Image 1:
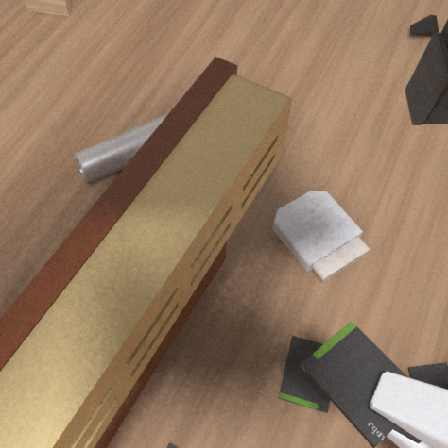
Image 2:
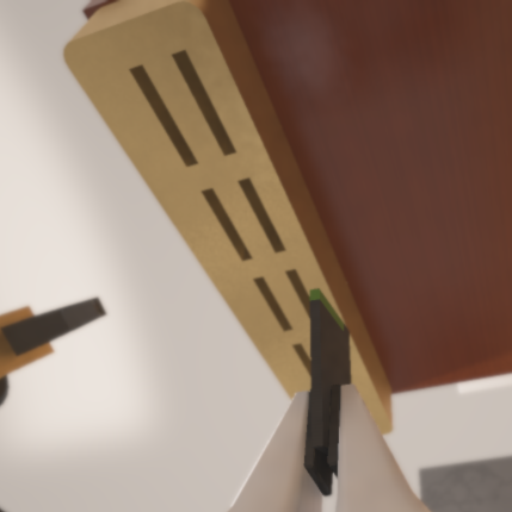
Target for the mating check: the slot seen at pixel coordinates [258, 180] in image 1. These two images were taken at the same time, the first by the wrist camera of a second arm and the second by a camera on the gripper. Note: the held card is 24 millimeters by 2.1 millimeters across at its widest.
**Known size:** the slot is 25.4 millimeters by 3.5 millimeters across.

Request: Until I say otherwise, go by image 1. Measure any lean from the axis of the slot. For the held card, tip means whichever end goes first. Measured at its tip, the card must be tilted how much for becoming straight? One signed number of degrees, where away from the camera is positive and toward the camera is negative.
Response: -13°

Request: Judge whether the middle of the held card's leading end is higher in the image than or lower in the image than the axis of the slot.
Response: lower

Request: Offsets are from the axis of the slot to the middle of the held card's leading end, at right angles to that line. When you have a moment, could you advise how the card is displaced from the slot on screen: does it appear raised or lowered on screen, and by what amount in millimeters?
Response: Lowered, 39 mm

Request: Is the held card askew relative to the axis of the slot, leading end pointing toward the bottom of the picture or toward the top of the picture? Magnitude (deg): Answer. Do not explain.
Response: 17° up

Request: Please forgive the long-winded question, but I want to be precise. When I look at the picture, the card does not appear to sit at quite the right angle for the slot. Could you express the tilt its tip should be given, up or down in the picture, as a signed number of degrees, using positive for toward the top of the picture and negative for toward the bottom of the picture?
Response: -17°

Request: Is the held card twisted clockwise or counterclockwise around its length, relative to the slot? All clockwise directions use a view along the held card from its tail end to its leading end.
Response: clockwise

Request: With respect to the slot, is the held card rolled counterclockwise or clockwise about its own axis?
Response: clockwise
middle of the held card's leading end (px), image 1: (326, 342)
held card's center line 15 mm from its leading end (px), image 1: (359, 378)
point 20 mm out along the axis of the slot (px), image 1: (309, 205)
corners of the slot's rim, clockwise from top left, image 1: (275, 152), (274, 158), (240, 209), (241, 204)
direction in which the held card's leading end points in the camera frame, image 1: [-0.62, -0.61, 0.50]
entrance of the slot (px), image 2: (206, 106)
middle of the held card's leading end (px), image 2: (331, 311)
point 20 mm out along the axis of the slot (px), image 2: (189, 149)
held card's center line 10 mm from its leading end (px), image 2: (332, 353)
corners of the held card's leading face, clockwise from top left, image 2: (309, 289), (319, 287), (349, 330), (340, 331)
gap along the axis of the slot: 45 mm
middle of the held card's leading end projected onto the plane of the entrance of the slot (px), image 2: (336, 197)
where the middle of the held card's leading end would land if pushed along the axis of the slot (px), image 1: (211, 280)
